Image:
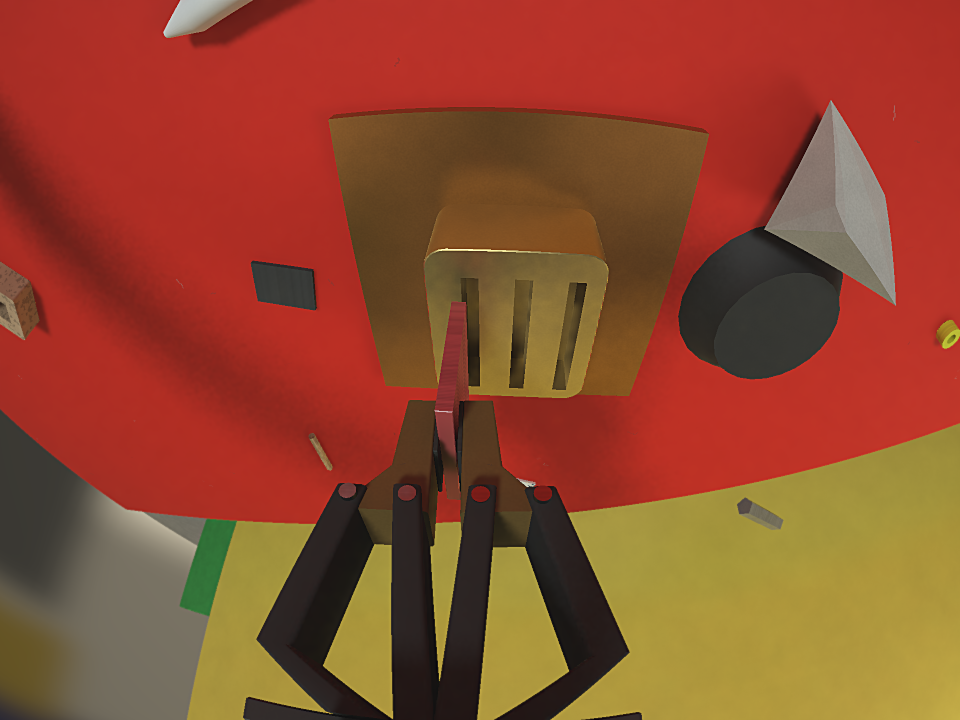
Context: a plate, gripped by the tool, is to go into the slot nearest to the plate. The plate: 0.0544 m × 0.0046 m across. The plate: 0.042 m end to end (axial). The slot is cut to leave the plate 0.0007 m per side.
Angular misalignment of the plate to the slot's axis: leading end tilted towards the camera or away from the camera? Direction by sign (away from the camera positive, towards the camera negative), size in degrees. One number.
-0.8
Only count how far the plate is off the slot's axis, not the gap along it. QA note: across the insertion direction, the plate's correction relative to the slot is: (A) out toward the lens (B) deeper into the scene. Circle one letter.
A
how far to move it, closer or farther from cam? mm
closer, 2 mm
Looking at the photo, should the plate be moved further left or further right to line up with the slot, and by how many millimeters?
Further right, 3 mm
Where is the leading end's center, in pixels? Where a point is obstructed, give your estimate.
(461, 359)
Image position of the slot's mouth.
(471, 338)
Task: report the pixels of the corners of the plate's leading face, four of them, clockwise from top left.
(451, 301), (466, 301), (469, 404), (457, 403)
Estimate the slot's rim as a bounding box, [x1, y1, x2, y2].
[460, 277, 480, 386]
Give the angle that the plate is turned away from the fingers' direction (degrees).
8.0
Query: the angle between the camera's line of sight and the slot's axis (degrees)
44.8
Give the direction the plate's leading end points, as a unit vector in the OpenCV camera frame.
[0.06, -0.74, 0.67]
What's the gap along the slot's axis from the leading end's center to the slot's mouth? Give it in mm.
9 mm
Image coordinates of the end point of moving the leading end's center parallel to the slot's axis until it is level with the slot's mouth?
(463, 340)
